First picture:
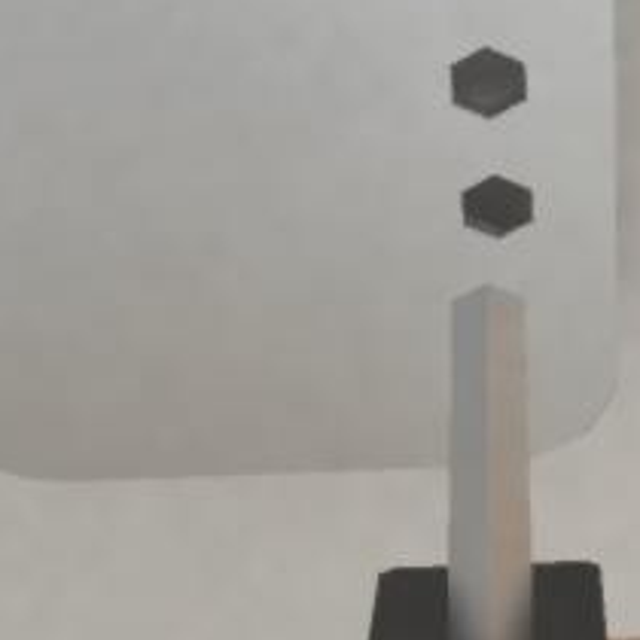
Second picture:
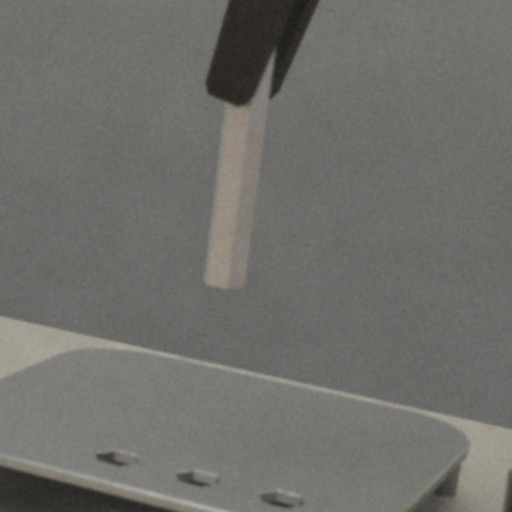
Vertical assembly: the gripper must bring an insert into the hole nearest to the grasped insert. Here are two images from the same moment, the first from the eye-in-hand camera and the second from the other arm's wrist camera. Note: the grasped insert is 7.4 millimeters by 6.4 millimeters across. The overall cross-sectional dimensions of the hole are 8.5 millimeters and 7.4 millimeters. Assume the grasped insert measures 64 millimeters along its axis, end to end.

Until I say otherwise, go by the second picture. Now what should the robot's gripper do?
It's lined up and straight, so slide it straight in.
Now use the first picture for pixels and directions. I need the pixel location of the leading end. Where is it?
(489, 314)
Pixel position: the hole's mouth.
(488, 84)
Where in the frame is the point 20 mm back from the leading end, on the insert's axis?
(490, 479)
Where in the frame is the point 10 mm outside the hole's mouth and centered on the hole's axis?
(488, 144)
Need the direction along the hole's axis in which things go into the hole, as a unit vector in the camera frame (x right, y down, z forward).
[-0.02, -0.75, 0.66]
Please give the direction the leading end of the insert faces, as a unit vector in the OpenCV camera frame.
[-0.03, -0.75, 0.66]
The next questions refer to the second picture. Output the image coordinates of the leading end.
(223, 284)
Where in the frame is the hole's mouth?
(198, 477)
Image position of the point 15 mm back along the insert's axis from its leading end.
(235, 195)
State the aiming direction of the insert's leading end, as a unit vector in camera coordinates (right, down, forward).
[-0.09, 0.94, 0.34]
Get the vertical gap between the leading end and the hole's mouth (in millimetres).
35
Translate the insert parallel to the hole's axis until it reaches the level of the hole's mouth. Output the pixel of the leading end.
(198, 478)
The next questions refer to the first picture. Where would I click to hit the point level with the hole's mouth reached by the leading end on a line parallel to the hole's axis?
(490, 82)
